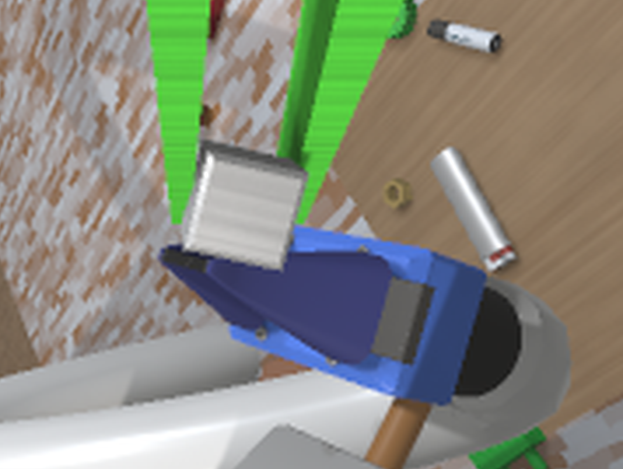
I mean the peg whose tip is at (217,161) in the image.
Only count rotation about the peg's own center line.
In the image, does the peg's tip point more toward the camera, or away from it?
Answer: Away

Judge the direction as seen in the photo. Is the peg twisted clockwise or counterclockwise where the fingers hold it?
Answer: Clockwise
